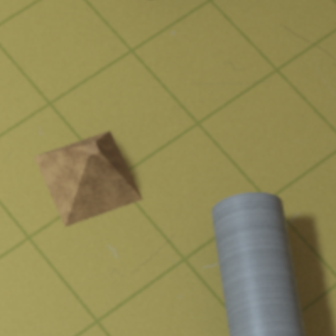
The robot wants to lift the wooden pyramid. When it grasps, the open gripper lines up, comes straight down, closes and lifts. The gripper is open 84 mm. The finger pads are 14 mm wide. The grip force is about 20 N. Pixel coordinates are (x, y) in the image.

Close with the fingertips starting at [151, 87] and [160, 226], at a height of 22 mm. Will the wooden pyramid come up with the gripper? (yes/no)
no
